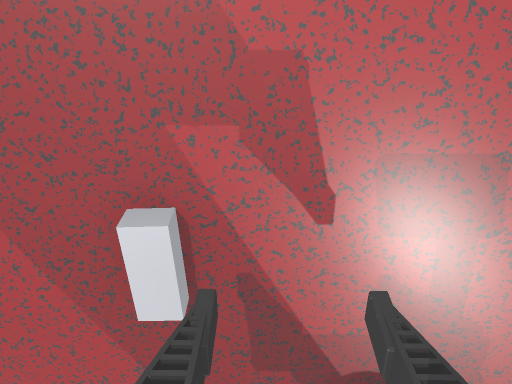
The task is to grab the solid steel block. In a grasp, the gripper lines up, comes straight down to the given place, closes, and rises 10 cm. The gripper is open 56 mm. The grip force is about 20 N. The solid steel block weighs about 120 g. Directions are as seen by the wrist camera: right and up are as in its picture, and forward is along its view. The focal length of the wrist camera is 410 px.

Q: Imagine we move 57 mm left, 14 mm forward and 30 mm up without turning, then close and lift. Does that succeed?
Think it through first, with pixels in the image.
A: Open fingertips: (82, 220) and (217, 221)
Their height above the table: 7 mm
Way in: clear.
The fingers overlap it by 7 mm from their tips.
Width at the pads: 20 mm
Once gripped, the pads press on it head-on.
Weight: about 120 g
Center of mass: (156, 266), 23 mm horizontally from the middle of where it's gripped
The pads can hold that.
Answer: Yes.
